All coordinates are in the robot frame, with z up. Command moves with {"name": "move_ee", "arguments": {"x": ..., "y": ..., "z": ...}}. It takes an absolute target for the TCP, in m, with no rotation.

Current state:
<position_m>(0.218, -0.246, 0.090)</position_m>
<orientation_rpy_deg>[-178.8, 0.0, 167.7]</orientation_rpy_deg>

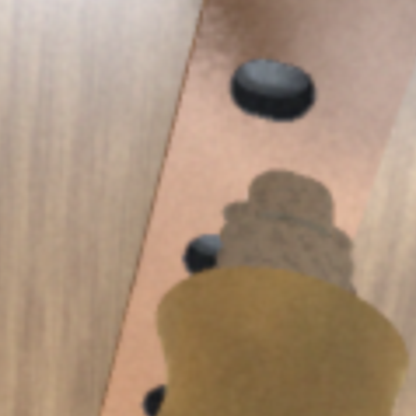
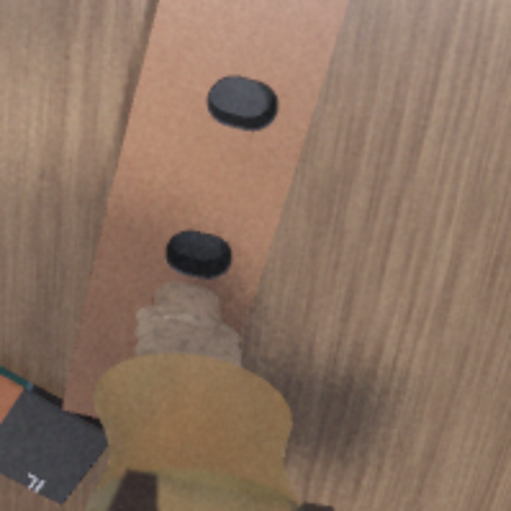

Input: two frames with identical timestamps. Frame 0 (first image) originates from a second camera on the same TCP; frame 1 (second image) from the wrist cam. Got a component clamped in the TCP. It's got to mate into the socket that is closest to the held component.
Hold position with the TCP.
{"name": "move_ee", "arguments": {"x": 0.218, "y": -0.246, "z": 0.090}}
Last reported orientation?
[-178.8, 0.0, 167.7]
